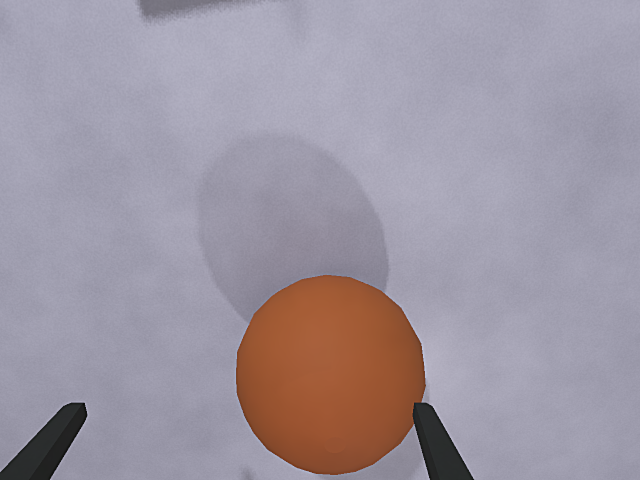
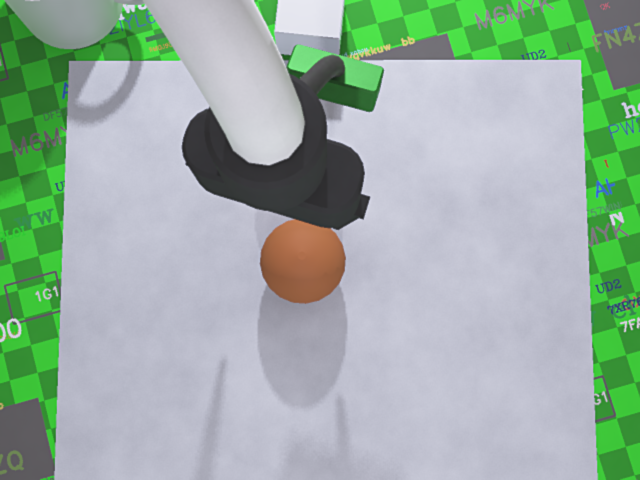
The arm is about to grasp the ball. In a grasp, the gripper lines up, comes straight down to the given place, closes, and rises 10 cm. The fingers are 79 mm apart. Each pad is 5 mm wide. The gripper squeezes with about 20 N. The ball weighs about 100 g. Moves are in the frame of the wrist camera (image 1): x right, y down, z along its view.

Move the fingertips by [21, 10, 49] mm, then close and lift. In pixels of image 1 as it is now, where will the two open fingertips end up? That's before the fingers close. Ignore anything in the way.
[220, 383] and [441, 383]

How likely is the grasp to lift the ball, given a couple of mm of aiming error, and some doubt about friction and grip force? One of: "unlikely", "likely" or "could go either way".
likely
